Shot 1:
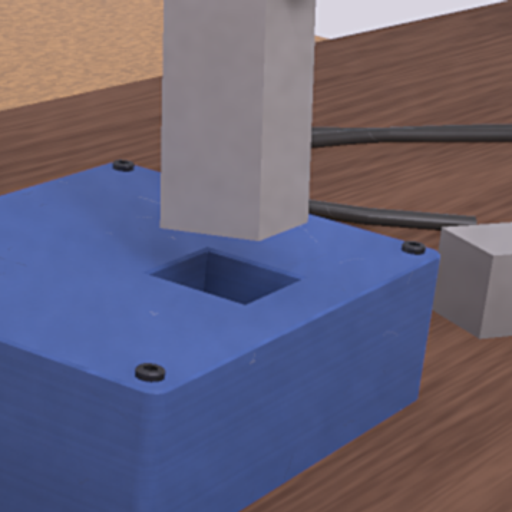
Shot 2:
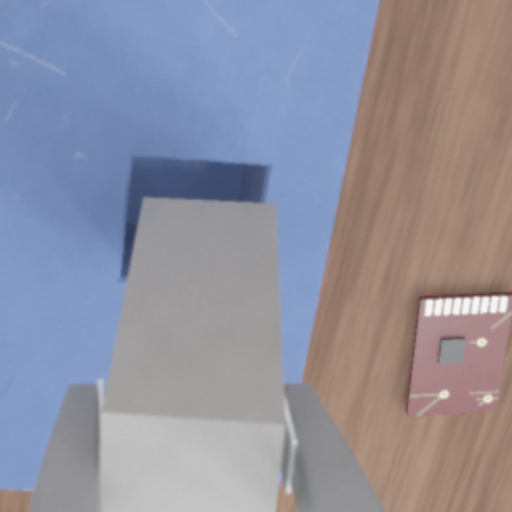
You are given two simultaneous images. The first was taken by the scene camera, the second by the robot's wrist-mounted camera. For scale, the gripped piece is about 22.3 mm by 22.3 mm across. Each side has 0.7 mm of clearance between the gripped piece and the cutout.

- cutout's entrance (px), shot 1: [225, 274]
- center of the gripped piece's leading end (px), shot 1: [234, 225]
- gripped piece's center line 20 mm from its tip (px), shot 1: [237, 127]
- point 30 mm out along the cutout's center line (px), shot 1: [241, 134]
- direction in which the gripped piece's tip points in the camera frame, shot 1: [-0.02, 0.96, 0.26]
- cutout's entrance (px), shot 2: [192, 224]
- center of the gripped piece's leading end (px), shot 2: [205, 261]
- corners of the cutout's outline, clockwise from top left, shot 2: [132, 158], [267, 166], [247, 286], [120, 279]
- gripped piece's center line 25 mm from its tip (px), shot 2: [200, 327]
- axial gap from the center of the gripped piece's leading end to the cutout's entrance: 12 mm
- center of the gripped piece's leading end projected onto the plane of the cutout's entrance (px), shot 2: [200, 231]
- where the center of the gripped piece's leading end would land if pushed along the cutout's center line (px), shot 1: [228, 278]
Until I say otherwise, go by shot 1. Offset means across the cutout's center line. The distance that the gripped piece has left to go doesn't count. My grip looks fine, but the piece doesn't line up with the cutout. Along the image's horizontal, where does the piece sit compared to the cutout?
To the right of it.
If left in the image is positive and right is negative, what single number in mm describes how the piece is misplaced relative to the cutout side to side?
-1 mm
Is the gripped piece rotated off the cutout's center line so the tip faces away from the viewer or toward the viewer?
toward
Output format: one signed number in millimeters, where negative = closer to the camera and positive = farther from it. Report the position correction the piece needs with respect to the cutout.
2
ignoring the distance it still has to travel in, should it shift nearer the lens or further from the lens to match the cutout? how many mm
further from the lens, 2 mm
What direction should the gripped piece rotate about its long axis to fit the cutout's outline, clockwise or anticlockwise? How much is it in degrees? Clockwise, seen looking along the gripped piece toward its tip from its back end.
4 deg clockwise
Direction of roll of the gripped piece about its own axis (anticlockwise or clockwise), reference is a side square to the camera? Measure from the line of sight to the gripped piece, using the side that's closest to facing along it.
clockwise
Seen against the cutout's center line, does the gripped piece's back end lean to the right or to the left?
left
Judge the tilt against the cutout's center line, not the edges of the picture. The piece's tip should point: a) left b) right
a
